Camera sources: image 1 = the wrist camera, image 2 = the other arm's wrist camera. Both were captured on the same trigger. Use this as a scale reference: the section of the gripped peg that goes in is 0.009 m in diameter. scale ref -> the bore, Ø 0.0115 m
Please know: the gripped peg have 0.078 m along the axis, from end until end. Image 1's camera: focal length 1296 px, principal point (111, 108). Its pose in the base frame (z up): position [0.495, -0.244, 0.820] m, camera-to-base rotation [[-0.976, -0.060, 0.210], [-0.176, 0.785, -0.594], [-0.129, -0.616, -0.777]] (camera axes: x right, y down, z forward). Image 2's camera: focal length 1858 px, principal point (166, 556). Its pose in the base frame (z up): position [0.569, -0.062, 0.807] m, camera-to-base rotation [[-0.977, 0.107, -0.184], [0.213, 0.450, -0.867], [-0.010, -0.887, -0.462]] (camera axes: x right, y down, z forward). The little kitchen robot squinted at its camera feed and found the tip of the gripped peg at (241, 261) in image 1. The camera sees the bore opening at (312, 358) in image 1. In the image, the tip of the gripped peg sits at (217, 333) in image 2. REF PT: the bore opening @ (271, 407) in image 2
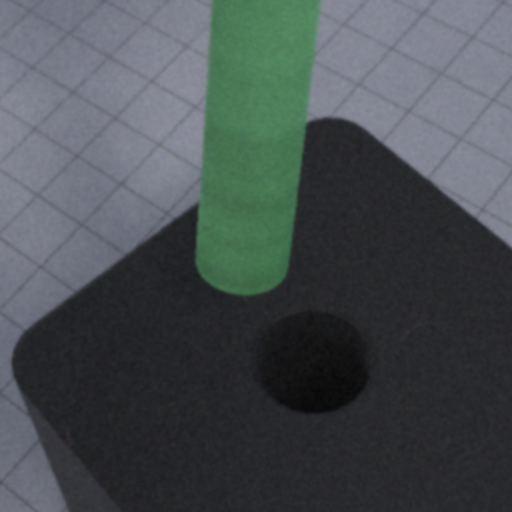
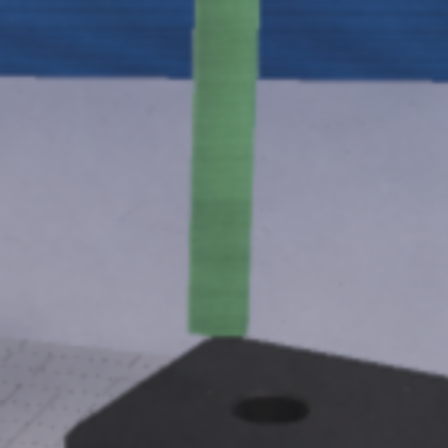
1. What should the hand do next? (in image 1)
Tilt the gripped peg's upper end 7 degrees left and 13 degrees toward the camera, pivoting on its tip. Move the gripped peg 6 mm right and 5 mm toward the camera. Then slide it straight in.
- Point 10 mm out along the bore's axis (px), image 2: (272, 343)
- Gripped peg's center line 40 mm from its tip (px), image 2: (225, 49)
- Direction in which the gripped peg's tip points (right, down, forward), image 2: [-0.02, 0.98, 0.22]
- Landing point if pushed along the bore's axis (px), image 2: (217, 400)
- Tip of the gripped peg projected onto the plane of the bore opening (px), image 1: (247, 314)
